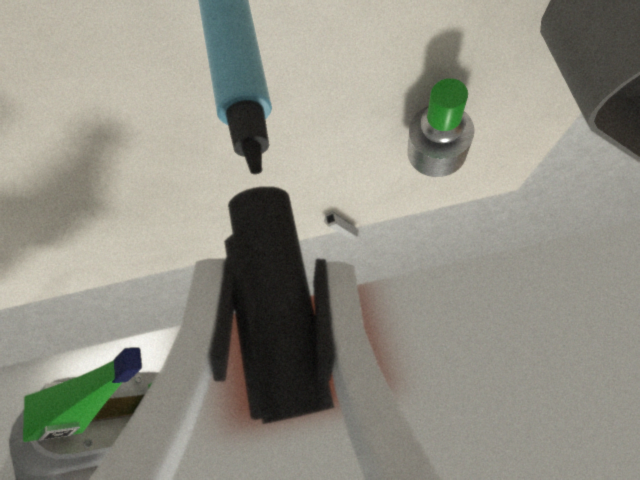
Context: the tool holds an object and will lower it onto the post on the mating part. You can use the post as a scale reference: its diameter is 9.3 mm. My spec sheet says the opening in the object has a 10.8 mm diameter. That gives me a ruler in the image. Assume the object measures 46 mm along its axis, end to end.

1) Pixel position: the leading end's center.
(259, 200)
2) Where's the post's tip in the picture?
(256, 171)
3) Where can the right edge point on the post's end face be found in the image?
(262, 170)
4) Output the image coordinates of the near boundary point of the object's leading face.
(256, 186)
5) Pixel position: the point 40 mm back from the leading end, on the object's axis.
(292, 383)
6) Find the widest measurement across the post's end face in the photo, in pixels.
12 px
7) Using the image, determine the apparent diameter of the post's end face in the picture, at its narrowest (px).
6 px
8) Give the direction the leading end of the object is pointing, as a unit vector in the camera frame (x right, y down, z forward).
[-0.21, -0.92, 0.34]
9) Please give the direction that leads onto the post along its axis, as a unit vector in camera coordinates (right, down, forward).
[-0.21, -0.92, 0.34]
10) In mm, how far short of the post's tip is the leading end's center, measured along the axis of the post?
7 mm
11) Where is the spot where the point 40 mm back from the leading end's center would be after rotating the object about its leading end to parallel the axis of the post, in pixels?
(293, 383)
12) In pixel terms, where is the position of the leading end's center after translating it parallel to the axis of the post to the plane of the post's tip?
(253, 174)
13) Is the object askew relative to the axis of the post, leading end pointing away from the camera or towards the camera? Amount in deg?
Away, 0.2°
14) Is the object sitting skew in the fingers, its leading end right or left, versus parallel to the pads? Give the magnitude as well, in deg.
Left, 11.8°
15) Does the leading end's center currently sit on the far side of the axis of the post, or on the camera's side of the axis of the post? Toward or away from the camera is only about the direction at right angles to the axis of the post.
Far side
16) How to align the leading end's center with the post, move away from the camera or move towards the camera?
Towards
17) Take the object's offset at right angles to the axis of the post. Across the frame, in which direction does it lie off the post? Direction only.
left
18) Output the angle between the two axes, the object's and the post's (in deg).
0.2°
